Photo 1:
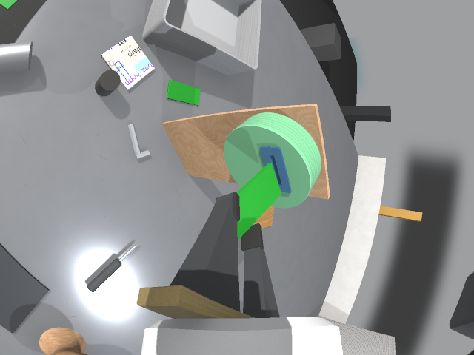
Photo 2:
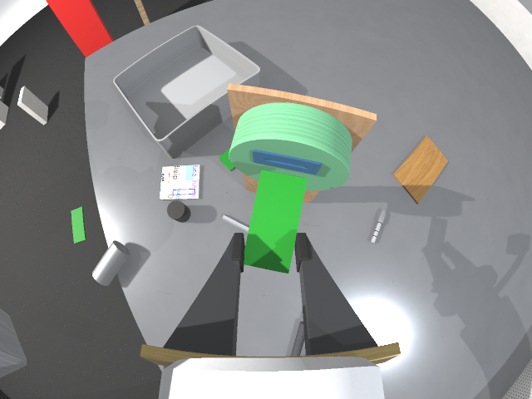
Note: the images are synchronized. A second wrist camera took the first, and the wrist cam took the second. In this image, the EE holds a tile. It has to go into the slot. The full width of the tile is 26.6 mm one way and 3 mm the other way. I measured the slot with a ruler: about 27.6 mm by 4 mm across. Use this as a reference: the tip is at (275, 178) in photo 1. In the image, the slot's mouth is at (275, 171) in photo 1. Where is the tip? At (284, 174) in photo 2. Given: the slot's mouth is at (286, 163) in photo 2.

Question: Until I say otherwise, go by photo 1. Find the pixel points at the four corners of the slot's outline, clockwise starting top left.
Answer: (269, 155), (273, 155), (282, 185), (277, 185)
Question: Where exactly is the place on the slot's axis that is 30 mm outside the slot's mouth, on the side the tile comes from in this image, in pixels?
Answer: (254, 197)
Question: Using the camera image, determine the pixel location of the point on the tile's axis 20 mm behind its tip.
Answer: (258, 196)
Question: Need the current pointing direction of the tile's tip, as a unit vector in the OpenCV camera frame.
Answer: [0.66, -0.58, 0.48]
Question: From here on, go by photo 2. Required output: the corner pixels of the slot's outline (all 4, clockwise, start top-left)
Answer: (263, 157), (308, 166), (307, 169), (263, 160)
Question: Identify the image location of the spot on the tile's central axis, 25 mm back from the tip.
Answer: (275, 217)
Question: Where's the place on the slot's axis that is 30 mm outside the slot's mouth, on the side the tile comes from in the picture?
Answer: (276, 211)
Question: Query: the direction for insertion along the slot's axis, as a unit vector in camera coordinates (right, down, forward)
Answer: [0.20, -0.95, 0.24]
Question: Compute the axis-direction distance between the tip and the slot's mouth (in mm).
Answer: 9 mm
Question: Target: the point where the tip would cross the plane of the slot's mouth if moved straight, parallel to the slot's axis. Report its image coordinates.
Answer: (286, 160)
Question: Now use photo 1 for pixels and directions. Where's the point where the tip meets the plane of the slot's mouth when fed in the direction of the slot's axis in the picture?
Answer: (280, 171)
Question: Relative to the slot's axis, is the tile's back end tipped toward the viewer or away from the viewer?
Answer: Away
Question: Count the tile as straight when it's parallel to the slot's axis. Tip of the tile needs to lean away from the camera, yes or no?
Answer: Yes
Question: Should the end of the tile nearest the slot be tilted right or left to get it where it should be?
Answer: left
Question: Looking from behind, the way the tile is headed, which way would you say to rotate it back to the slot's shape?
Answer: Clockwise.
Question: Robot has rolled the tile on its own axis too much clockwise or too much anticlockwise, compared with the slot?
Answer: anticlockwise
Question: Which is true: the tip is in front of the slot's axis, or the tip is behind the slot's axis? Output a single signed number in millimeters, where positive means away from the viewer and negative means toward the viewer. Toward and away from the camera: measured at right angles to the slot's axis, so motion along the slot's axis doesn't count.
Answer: -3
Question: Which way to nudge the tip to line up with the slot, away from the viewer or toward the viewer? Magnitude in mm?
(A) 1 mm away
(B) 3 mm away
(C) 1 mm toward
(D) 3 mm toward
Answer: B
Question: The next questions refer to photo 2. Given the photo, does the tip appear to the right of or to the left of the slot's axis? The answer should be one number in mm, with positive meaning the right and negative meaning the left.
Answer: 0
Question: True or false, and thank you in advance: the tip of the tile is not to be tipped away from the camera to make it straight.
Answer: False
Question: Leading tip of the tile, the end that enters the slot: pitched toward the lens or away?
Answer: Toward the lens
